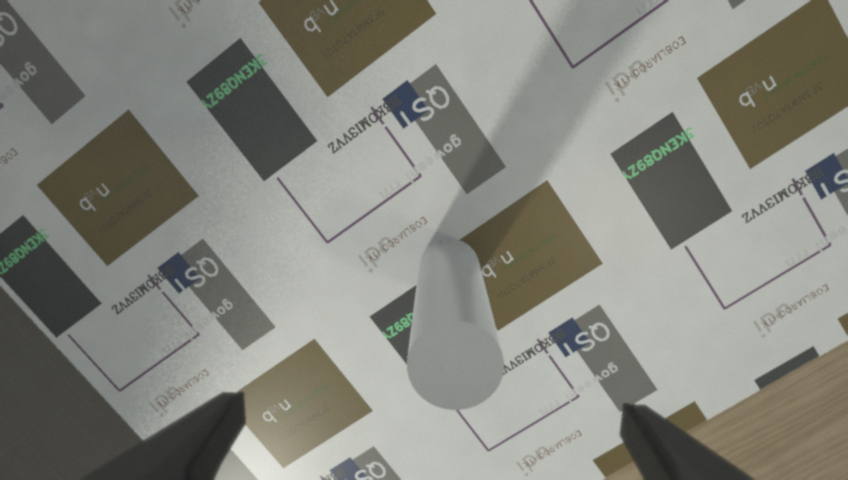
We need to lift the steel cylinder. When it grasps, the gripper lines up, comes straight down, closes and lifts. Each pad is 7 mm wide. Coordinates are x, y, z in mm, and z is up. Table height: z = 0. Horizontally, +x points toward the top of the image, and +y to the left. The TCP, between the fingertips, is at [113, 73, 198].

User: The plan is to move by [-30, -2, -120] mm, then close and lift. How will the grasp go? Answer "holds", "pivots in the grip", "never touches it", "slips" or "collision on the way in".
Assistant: holds

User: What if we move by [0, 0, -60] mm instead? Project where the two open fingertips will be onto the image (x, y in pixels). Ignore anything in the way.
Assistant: [313, 301] and [555, 307]

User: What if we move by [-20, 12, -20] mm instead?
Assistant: [231, 436] and [535, 446]

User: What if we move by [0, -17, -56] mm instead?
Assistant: [368, 305] and [615, 312]

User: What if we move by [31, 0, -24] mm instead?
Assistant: [271, 223] and [597, 230]
